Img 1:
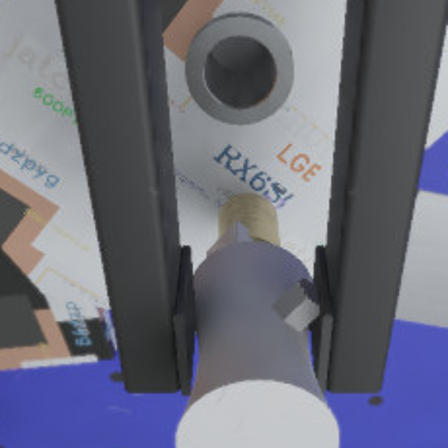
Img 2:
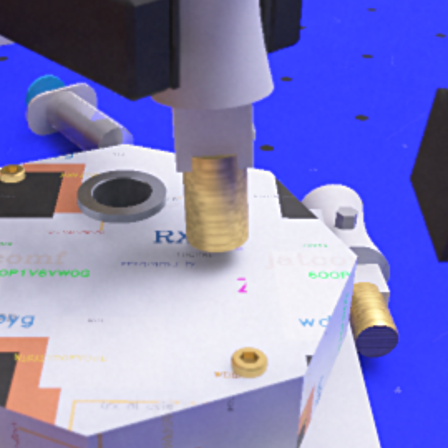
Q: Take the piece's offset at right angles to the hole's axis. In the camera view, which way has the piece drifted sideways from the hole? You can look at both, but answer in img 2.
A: To the right
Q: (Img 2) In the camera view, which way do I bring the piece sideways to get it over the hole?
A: To the left
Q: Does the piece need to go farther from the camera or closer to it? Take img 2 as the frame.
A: Farther from the camera, by 22.8 mm.
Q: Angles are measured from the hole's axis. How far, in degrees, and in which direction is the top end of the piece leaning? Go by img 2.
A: 3° to the left
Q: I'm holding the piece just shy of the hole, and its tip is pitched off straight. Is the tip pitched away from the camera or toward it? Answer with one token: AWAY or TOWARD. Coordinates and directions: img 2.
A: TOWARD
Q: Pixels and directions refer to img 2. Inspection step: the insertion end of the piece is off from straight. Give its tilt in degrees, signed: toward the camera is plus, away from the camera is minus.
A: 6°
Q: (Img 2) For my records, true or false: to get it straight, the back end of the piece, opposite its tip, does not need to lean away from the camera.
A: True
